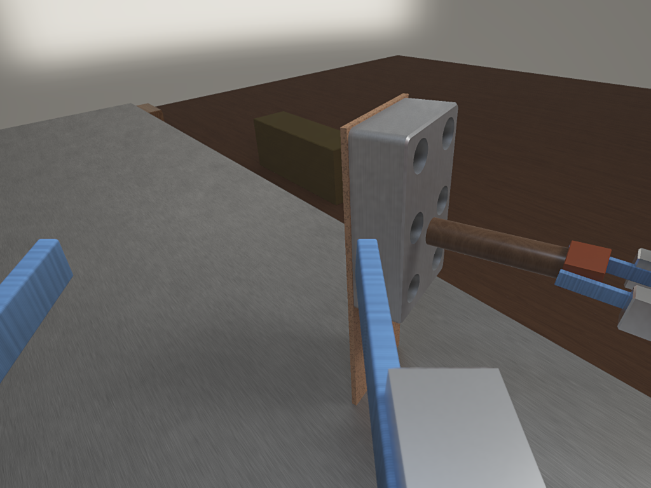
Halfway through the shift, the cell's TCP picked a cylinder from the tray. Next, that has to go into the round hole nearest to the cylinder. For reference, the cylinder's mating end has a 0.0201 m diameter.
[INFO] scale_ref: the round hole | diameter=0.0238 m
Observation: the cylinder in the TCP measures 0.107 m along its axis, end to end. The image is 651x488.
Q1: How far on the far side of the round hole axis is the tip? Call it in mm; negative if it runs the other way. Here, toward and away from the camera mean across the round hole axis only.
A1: 0.9
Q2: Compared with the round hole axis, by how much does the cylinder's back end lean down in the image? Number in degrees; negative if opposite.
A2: 0
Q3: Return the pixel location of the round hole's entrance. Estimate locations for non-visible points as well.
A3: (416, 228)
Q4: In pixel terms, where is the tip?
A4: (431, 230)
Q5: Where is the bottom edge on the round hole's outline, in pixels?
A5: (412, 244)
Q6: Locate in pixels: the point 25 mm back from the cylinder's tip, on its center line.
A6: (466, 239)
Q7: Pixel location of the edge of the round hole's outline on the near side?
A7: (411, 226)
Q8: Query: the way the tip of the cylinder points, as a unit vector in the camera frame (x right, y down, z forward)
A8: [-0.83, -0.25, 0.49]
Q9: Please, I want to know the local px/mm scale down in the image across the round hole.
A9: 1.4
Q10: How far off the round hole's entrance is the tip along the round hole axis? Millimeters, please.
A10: 10.5 mm
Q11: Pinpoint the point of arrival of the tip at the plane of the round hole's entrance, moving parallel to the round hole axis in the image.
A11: (417, 227)
